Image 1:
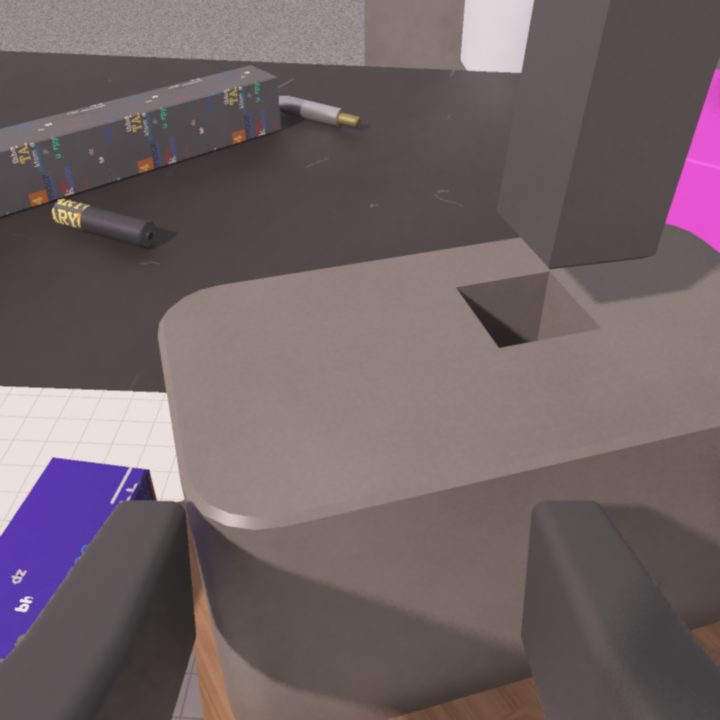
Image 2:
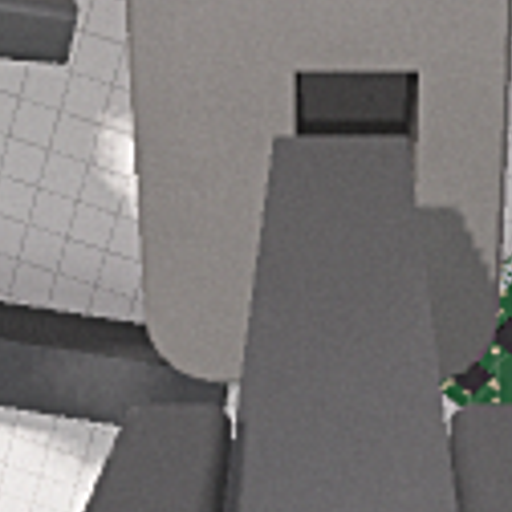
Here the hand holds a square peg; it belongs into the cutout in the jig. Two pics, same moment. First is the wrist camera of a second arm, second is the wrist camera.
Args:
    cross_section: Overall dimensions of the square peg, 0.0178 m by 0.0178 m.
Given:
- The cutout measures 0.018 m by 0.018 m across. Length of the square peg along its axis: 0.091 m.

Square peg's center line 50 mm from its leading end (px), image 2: [340, 401]
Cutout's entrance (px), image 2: [356, 129]
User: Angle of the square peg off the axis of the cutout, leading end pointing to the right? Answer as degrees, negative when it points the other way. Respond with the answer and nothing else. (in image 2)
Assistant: 0
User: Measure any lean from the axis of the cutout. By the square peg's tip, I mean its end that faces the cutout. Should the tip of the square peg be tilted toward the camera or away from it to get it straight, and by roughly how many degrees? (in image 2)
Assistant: Away from the camera, 3°
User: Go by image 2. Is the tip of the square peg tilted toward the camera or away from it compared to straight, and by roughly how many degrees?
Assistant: Toward the camera, 3°
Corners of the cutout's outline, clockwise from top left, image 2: [293, 70], [419, 70], [416, 187], [295, 187]
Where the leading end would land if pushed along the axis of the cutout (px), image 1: [557, 309]
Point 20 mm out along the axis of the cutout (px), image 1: [543, 198]
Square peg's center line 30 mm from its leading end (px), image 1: [621, 37]
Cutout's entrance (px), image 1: [525, 307]
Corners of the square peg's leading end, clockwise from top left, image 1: [504, 219], [590, 211], [642, 258], [550, 269]
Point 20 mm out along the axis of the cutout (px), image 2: [358, 177]
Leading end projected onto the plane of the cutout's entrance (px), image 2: [340, 160]
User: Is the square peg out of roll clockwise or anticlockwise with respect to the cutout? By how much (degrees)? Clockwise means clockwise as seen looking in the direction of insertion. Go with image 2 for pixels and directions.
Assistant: 0°
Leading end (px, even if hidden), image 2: [340, 193]
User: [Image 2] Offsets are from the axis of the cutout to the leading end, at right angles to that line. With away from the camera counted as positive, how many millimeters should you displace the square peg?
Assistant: -4.7 mm
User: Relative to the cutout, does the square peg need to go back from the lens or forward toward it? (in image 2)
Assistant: Forward toward the lens, 4.7 mm.
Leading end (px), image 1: [571, 238]
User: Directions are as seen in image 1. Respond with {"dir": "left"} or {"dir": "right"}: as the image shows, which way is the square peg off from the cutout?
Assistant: {"dir": "right"}
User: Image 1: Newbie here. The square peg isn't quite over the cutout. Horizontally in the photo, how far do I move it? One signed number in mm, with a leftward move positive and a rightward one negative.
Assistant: +5.2 mm
